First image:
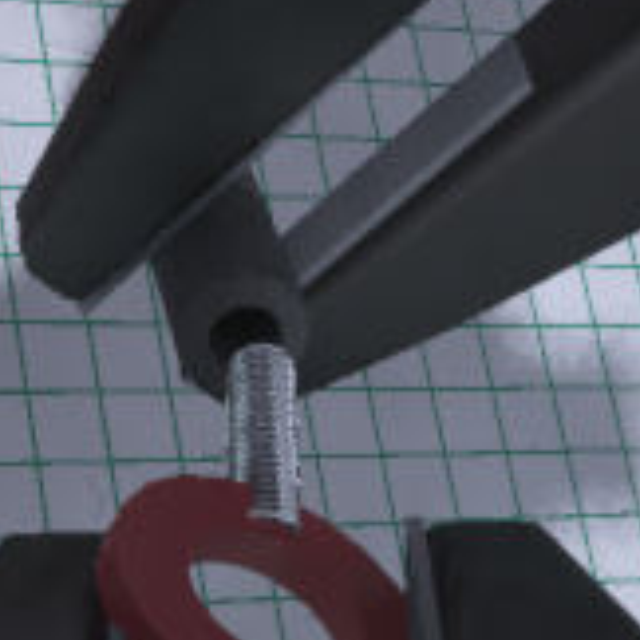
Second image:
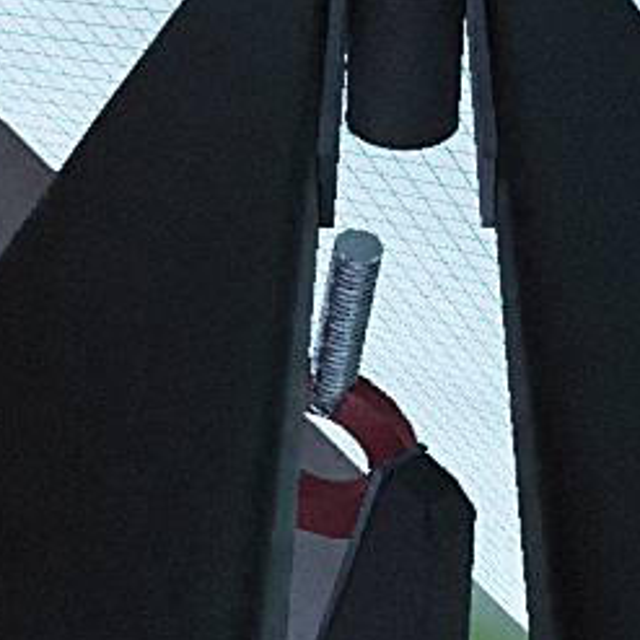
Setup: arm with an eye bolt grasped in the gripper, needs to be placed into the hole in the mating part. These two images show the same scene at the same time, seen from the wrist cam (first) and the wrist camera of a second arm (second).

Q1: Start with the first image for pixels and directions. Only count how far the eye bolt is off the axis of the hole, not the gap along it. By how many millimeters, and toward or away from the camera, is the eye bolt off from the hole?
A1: 4.4 mm toward the camera.
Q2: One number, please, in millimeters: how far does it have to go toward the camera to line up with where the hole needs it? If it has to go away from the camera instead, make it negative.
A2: -4.4 mm
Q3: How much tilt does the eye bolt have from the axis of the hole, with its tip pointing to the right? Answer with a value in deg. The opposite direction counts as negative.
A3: 10
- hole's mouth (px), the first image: (244, 337)
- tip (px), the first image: (260, 371)
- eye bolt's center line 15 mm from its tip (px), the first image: (263, 494)
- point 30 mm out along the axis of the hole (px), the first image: (325, 574)
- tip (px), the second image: (358, 244)
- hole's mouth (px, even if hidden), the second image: (401, 124)
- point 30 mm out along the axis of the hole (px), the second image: (391, 386)
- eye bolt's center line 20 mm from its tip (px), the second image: (329, 396)
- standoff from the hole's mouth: 0.0117 m
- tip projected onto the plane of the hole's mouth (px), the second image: (362, 136)
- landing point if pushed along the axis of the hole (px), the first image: (232, 289)
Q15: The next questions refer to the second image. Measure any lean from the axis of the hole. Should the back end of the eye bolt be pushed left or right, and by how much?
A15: Right, 7°
